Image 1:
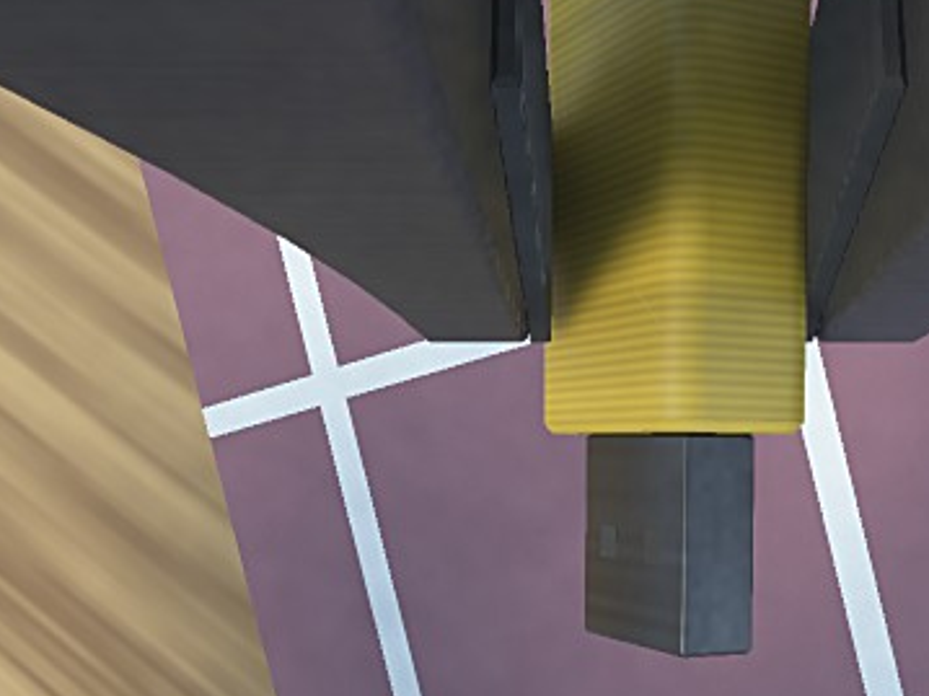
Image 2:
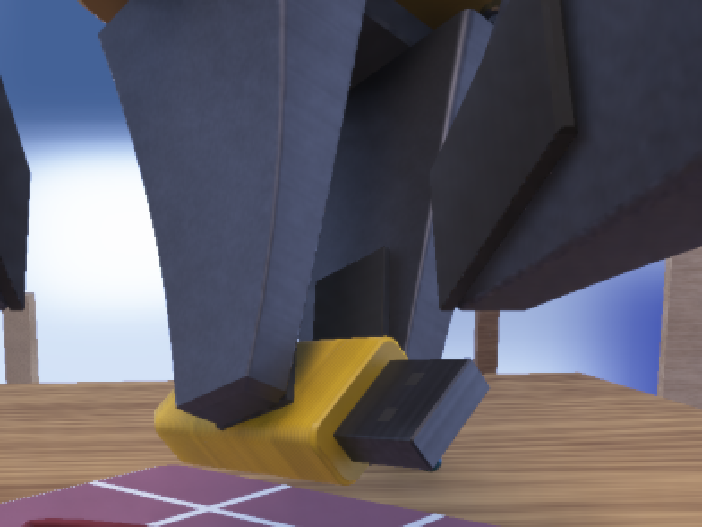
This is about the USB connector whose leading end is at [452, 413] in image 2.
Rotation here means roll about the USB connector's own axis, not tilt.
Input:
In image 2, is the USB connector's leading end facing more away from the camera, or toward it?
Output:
toward
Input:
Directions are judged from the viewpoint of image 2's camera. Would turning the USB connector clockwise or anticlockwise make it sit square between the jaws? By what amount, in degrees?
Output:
27 deg anticlockwise
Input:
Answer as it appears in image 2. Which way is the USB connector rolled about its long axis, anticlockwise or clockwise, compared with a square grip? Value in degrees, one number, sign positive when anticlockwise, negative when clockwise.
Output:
-27
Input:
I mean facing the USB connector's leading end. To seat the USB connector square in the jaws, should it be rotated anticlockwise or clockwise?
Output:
anticlockwise
